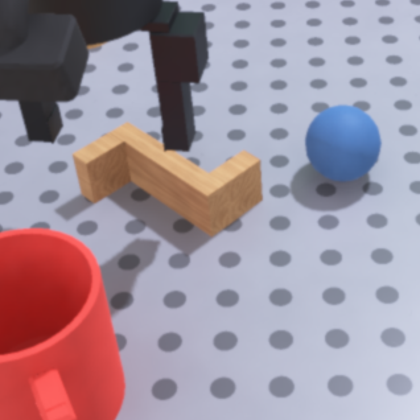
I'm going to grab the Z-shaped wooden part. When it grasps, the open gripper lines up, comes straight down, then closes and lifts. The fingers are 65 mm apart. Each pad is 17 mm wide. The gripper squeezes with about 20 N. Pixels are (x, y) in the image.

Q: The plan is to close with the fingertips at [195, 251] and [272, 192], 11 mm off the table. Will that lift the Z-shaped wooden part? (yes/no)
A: no
